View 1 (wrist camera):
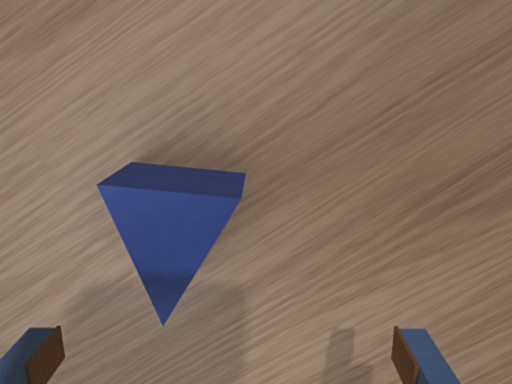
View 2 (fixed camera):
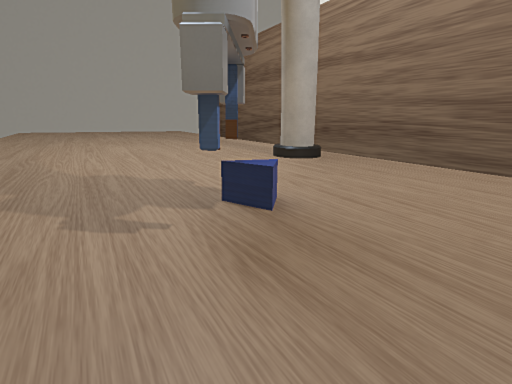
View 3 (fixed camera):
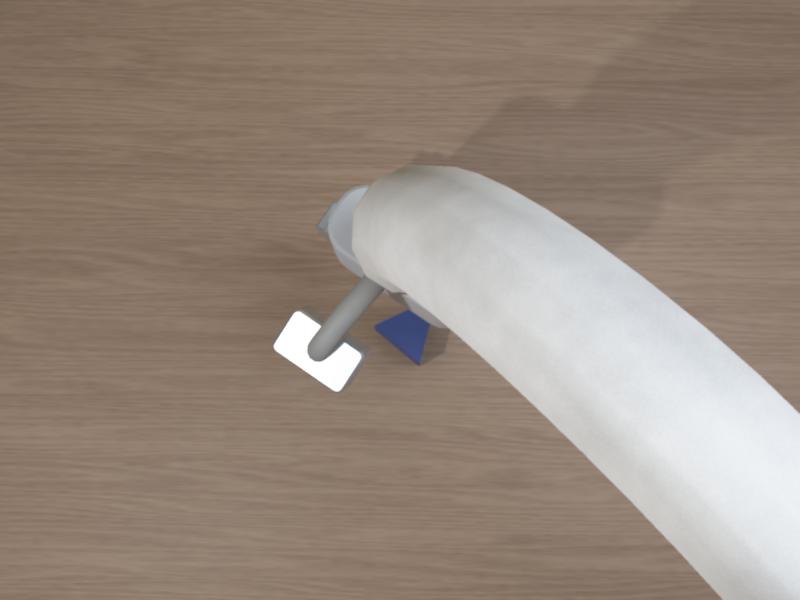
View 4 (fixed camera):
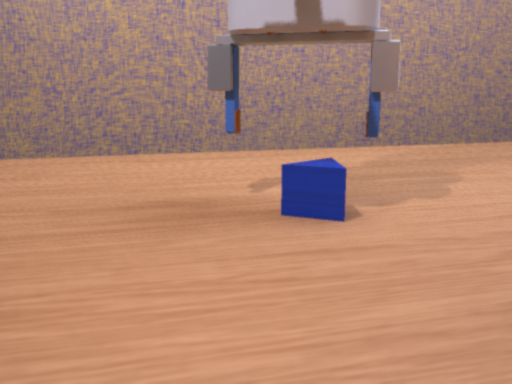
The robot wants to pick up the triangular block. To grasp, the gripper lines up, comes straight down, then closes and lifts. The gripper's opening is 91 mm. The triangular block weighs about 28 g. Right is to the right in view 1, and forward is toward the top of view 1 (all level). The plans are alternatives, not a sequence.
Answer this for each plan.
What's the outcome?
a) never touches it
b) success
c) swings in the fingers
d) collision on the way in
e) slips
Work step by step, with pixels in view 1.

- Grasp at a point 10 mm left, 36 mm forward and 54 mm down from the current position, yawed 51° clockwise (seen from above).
Open fingertips: [126, 76] and [286, 259]
Their height above the table: -4 mm
Way in: a finger hits the table at [298, 257].
Answer: d

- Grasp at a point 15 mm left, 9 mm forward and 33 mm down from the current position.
Open fingertips: [59, 262] and [322, 262]
Their height above the table: 17 mm
Way in: clear.
The fingers overlap it by 17 mm from their tips.
Width at the pads: 17 mm
Once gripped, the pads press on it about 25° from head-on.
Weight: about 28 g
Center of mass: [177, 220], 15 mm horizontally from the middle of where it's gripped
The pads can hold that.
Answer: b
